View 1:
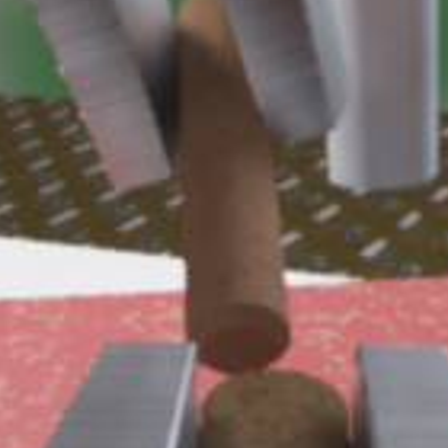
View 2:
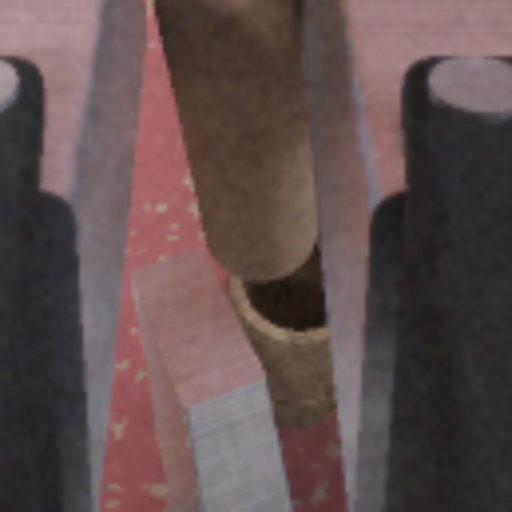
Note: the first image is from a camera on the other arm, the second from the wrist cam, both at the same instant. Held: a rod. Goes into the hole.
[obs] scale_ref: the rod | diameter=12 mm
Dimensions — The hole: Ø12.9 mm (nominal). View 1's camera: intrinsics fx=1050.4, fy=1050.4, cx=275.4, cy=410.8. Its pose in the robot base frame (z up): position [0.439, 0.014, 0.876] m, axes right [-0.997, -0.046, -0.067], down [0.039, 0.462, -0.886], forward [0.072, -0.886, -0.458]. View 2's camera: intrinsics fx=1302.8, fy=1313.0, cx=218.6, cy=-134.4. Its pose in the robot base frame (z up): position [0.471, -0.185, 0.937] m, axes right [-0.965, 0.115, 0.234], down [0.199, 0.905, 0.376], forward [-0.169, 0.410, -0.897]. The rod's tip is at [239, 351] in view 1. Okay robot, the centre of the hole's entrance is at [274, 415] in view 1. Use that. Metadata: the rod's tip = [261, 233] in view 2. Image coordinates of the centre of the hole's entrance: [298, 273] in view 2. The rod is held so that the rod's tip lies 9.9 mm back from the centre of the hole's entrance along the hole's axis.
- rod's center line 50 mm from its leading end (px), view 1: [221, 84]
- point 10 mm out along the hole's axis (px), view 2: [302, 234]
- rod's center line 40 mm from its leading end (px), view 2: [231, 22]
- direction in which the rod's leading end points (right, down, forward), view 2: [0.09, 0.64, 0.76]
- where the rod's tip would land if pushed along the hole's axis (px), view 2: [259, 272]
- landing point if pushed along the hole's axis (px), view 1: [236, 424]

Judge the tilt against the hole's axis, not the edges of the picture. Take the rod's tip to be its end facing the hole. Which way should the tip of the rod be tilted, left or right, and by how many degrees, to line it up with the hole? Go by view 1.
Left, 5 degrees

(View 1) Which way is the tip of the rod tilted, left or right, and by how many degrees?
Right, 5 degrees

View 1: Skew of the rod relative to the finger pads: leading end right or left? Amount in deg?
right, 5 degrees

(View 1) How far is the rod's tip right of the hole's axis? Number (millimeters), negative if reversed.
-4.0

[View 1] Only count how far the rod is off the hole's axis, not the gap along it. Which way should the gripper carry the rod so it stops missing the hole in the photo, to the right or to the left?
It should carry it to the right.

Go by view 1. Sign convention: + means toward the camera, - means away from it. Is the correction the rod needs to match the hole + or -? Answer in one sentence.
The correction is +.

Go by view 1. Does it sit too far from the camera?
Yes.

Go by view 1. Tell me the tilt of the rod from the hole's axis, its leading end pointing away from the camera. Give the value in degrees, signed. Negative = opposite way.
-2
